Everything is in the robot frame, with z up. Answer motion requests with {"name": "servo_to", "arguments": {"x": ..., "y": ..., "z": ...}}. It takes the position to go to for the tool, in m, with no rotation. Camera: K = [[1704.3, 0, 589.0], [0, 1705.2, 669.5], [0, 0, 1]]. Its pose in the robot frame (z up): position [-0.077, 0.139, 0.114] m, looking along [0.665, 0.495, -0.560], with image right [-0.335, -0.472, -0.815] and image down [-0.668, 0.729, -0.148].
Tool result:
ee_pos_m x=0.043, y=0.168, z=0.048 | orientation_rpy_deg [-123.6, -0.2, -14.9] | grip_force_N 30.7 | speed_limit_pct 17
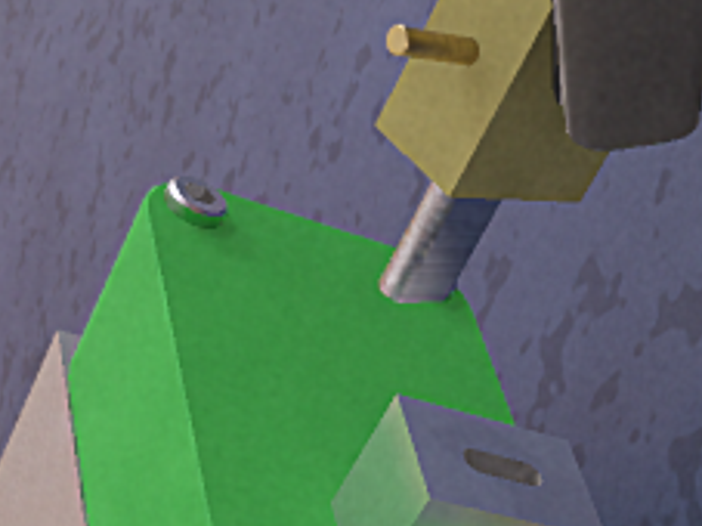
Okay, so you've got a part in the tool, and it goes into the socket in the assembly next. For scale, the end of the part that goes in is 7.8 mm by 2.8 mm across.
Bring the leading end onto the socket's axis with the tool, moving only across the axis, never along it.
{"name": "servo_to", "arguments": {"x": 0.034, "y": 0.169, "z": 0.037}}
